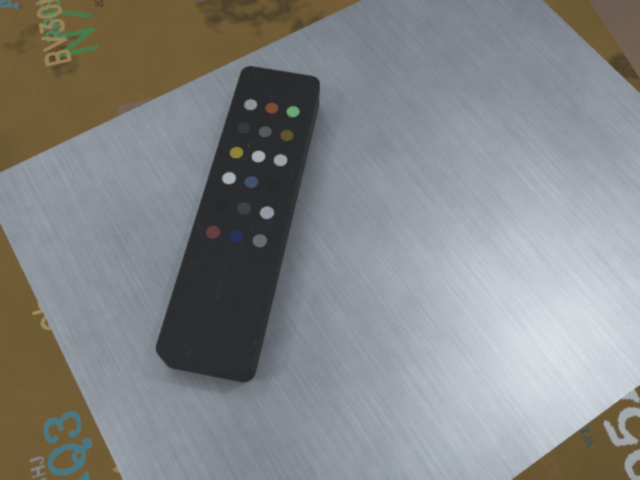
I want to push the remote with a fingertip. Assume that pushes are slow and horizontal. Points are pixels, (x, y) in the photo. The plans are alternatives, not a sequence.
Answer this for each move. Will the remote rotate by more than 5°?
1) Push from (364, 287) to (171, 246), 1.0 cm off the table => Yes.
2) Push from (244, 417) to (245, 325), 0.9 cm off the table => No.
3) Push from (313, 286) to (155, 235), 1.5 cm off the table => Yes.
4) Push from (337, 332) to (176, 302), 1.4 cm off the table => Yes.
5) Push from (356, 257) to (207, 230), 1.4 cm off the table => Yes.
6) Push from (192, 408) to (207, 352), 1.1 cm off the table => No.
